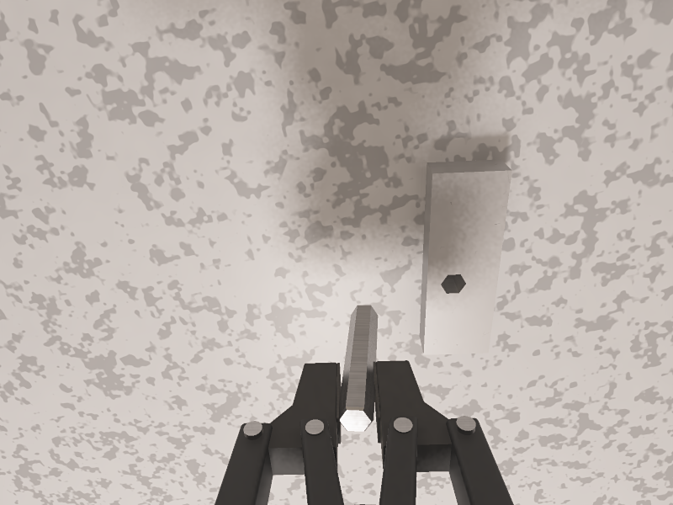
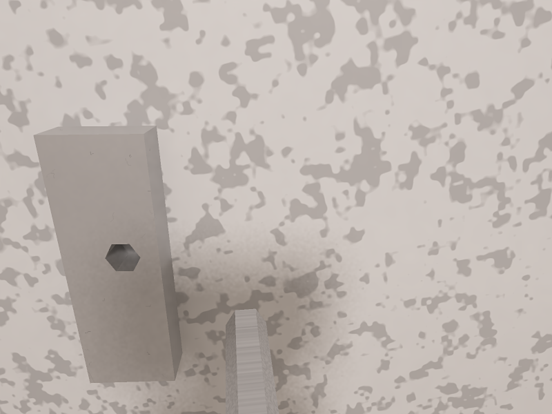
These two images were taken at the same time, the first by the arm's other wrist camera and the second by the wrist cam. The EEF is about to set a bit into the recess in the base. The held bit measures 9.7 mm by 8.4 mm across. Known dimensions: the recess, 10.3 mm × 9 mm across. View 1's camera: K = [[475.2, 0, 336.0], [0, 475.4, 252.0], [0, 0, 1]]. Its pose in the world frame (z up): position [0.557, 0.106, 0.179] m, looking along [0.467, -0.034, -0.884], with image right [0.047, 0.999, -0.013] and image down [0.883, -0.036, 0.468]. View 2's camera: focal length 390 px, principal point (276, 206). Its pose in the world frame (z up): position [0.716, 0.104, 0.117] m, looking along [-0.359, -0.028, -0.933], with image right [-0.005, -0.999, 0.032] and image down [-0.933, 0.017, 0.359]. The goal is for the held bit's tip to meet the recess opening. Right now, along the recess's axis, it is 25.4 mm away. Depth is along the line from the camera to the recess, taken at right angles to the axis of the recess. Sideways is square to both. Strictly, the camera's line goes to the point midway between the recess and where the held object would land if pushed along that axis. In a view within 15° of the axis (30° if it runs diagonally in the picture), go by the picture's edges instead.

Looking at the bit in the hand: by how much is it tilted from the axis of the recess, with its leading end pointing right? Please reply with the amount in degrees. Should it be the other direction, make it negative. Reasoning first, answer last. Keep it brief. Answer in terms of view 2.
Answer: Leading end at (245, 322)
20 mm back along its center line: (250, 390)
If it were straight, that would be at (241, 387)
The difference has a component of 9.7 px right
At about 5.04 px/mm, that's 9.7 / 5.04 = 1.9 mm
Its back end leans asin(1.9 / 20) = 5° that way, so its leading end points left
Answer: -5
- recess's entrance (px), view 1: (453, 284)
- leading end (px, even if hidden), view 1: (364, 314)
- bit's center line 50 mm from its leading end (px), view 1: (355, 417)
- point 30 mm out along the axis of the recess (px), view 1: (471, 329)
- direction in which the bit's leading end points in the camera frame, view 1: [0.10, -0.43, 0.90]
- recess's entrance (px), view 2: (122, 257)
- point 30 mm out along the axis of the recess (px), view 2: (77, 322)
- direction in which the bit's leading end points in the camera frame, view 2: [-0.12, -0.40, 0.91]
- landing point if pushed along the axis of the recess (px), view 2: (249, 268)
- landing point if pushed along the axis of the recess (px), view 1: (362, 277)
